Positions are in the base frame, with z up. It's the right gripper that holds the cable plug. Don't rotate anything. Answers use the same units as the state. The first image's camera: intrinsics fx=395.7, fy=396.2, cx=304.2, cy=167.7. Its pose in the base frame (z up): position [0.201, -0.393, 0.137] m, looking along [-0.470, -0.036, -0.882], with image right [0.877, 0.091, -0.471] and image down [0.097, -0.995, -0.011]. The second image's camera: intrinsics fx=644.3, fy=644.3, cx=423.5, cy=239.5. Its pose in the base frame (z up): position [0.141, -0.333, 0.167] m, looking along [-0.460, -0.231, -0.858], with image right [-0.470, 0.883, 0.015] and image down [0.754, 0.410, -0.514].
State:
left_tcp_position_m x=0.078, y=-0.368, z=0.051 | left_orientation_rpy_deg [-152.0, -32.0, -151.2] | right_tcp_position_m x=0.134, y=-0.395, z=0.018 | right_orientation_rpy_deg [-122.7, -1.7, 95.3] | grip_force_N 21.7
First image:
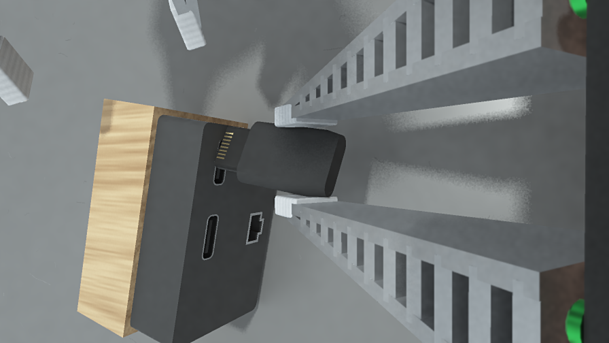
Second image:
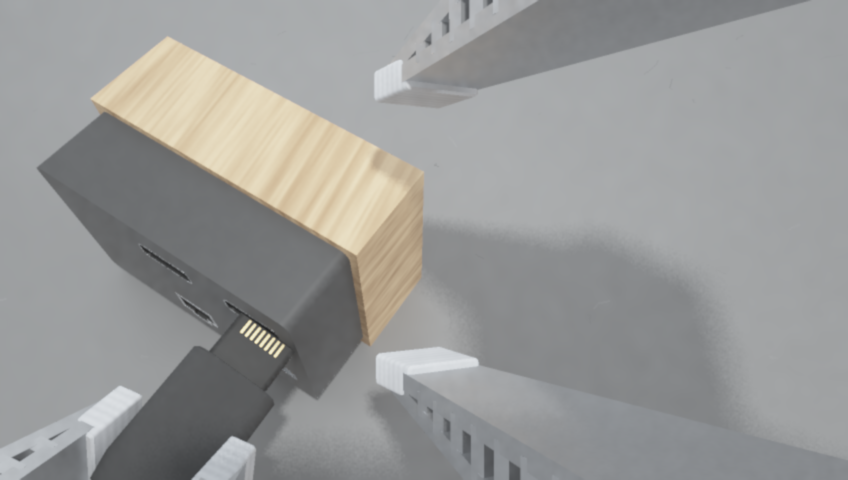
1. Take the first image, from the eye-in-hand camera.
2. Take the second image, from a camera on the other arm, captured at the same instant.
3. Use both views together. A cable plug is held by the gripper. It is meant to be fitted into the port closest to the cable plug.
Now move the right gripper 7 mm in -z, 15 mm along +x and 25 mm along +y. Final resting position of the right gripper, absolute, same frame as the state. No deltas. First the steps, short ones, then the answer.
Now at x=0.134, y=-0.395, z=0.018
Move by x=0.015, y=0.025, z=-0.007
x: 0.134 + 0.015 = 0.149
y: -0.395 + 0.025 = -0.370
z: 0.018 - 0.007 = 0.011
Answer: x=0.149, y=-0.370, z=0.011
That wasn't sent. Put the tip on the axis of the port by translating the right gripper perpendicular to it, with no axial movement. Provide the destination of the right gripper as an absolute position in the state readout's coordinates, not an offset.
x=0.134, y=-0.401, z=0.017
